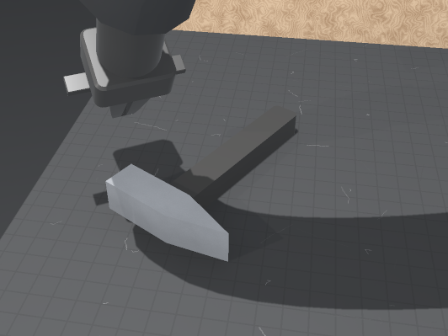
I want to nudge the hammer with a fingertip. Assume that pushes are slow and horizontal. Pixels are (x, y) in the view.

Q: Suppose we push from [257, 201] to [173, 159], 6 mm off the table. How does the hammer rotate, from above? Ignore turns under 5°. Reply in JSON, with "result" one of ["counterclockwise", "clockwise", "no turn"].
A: {"result": "counterclockwise"}
